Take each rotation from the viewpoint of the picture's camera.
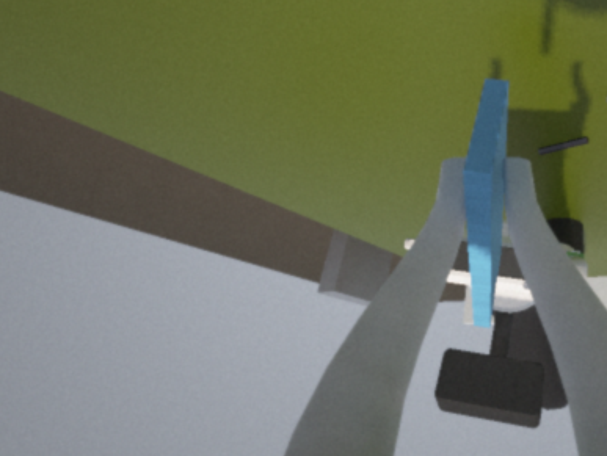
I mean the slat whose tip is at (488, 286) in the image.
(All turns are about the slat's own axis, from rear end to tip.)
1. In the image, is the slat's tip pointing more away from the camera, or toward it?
away
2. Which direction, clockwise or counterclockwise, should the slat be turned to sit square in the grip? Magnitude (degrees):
counterclockwise, 9.0°
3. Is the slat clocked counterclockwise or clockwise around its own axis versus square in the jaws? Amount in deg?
clockwise, 9.0°
